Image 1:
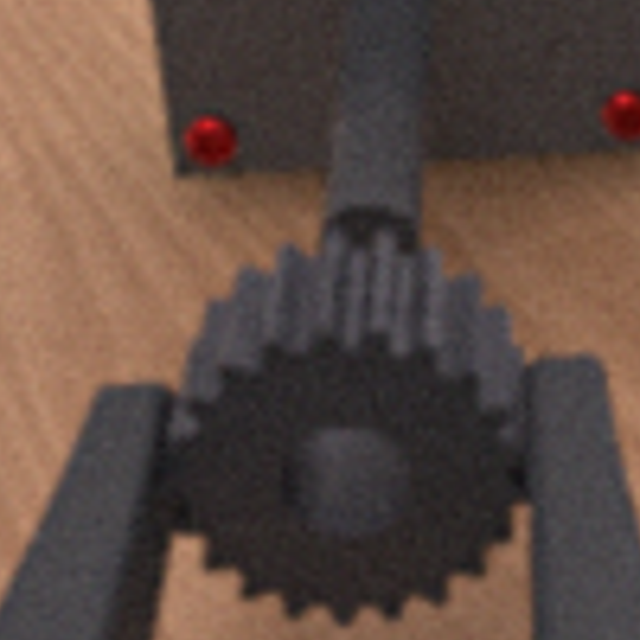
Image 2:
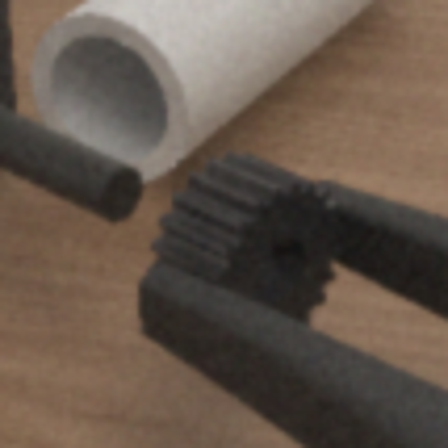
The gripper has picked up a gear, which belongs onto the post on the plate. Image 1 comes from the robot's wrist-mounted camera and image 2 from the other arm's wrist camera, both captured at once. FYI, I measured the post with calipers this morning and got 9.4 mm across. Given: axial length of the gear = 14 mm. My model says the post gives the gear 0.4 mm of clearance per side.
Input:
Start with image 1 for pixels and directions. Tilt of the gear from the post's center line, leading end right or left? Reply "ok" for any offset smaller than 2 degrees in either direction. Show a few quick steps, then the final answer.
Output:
Leading end at (356, 377)
10 mm back along its center line: (349, 453)
If it were straight, that would be at (349, 453)
The difference has a component of 0.0 px right
At about 12.9 px/mm, that's 0.0 / 12.9 = 0.0 mm
Its back end leans asin(0.0 / 10) = 0° that way
Answer: ok
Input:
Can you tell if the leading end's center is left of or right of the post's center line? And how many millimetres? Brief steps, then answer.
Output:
Leading end at (356, 377), post at (369, 248)
Gap along the axis ≈ 20.0 mm
Pushed straight on, it lands at (368, 248)
Its miss has a component of 0.4 px left
Scale that way ≈ 11.02 px/mm
Offset = 0.4 / 11.02 = 0.0 mm
Answer: 0.0 mm
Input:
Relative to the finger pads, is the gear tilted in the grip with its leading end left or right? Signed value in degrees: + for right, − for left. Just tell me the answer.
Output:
0
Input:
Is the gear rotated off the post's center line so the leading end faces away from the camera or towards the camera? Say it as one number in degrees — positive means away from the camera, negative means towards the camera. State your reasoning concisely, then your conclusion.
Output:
Leading end at (356, 377)
10 mm back along its center line: (349, 453)
If it were straight, that would be at (349, 453)
The difference has a component of 0.0 px towards the camera
At about 10.58 px/mm, that's 0.0 / 10.58 = 0.0 mm
Its back end leans asin(0.0 / 10) = 0° that way
Answer: 0
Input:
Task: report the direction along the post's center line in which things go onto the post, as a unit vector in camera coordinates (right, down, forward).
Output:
[-0.04, -0.39, 0.92]
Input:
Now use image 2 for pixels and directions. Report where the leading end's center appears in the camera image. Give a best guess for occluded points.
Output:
(213, 239)
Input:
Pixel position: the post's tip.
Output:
(121, 194)
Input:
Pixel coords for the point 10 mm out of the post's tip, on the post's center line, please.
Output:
(167, 216)
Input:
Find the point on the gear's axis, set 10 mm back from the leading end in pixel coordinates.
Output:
(262, 262)
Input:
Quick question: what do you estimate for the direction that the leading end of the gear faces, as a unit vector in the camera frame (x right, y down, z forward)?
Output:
[-0.70, -0.29, 0.65]
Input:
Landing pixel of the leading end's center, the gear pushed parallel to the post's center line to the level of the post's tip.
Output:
(121, 195)
